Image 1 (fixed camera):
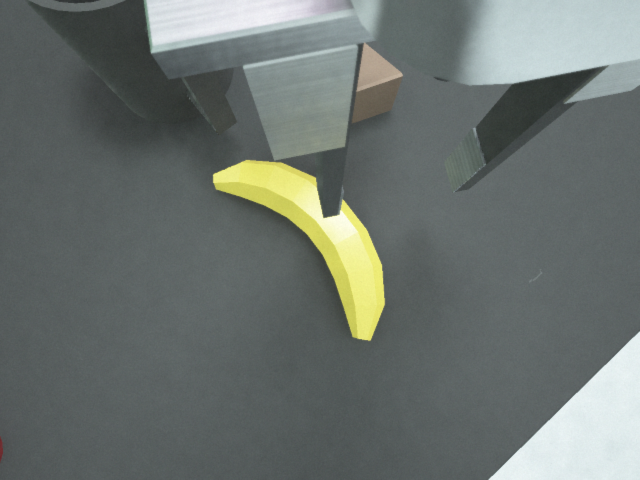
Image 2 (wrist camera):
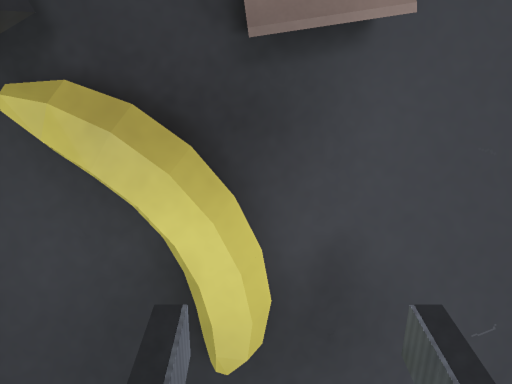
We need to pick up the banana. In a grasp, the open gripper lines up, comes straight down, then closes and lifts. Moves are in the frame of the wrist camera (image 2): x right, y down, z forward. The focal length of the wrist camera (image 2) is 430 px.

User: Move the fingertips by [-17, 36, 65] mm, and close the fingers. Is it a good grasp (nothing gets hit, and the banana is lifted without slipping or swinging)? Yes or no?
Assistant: No
